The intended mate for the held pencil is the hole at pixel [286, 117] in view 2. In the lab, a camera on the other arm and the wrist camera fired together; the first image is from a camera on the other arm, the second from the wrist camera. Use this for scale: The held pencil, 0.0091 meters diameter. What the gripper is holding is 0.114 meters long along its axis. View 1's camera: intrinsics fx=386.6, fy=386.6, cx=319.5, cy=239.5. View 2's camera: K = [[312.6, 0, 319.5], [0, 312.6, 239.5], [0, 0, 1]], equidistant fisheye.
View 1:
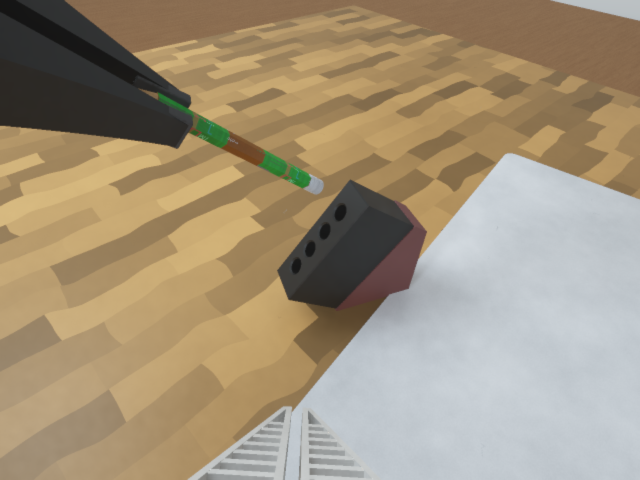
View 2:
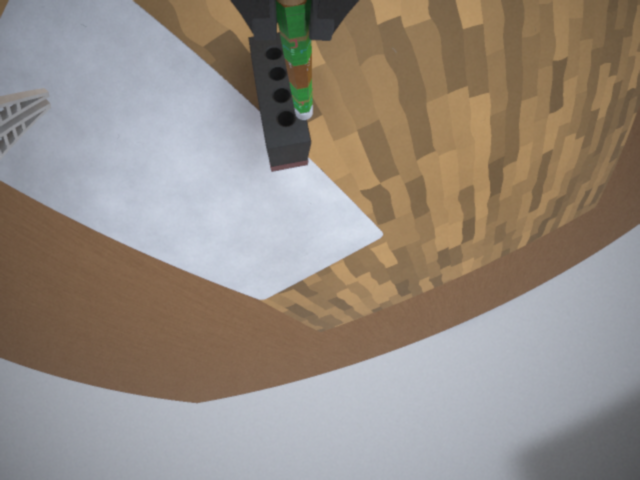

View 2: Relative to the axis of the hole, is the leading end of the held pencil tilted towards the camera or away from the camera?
Away
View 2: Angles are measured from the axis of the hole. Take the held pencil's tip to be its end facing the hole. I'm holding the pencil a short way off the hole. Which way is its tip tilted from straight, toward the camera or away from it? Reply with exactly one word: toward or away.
away
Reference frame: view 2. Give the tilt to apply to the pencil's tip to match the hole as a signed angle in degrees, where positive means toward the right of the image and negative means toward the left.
-4°
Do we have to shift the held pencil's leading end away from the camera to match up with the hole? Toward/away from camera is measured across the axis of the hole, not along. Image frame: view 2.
Yes
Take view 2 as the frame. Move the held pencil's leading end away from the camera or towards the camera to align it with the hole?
Away
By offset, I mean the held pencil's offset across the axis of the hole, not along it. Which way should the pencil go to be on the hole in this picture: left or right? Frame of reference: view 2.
left
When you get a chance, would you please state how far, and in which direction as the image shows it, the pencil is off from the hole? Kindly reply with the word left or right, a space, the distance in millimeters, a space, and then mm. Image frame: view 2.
right 9.9 mm
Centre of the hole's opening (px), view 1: (339, 212)
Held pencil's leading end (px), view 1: (318, 187)
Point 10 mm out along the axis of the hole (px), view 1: (327, 207)
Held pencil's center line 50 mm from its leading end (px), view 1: (252, 153)
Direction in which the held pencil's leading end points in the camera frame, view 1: [0.65, 0.24, 0.73]
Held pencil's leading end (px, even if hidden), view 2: (304, 112)
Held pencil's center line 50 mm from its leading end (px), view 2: (300, 74)
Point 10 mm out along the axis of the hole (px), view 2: (285, 111)
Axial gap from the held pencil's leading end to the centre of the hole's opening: 17.0 mm
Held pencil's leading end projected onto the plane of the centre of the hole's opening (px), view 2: (302, 123)
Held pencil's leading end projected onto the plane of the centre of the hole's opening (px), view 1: (339, 196)
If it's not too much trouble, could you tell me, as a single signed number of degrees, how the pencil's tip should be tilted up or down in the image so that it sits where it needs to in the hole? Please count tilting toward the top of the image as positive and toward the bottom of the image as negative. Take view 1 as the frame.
+2°
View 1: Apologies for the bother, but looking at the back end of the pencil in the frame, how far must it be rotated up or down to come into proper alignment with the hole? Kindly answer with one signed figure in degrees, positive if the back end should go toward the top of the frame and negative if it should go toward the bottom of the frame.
-2°
